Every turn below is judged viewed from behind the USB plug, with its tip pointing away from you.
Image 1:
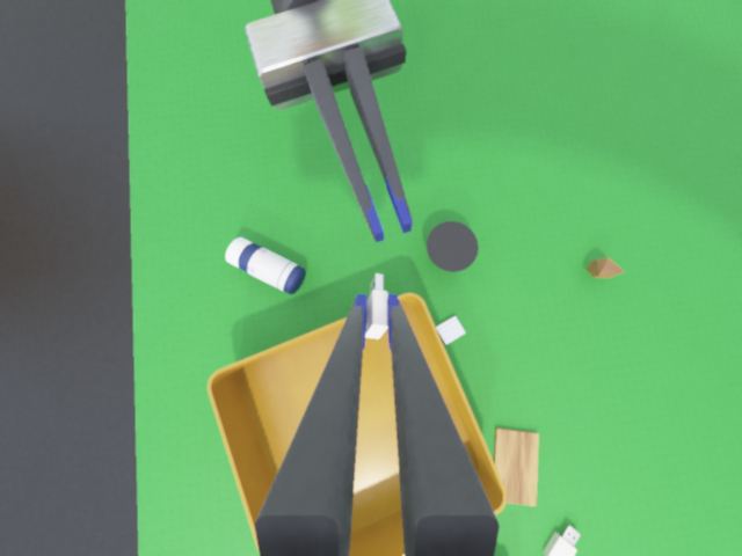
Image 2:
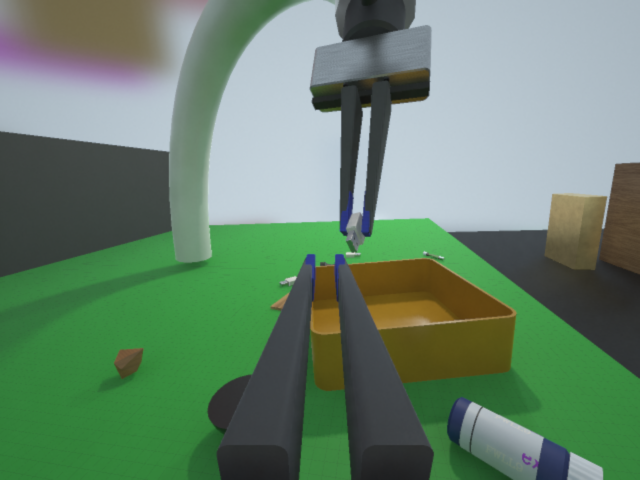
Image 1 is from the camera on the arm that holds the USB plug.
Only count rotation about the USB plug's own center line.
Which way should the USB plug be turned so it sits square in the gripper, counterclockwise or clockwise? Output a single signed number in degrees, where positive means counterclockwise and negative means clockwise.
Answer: 16
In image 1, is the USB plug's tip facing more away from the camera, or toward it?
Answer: Away
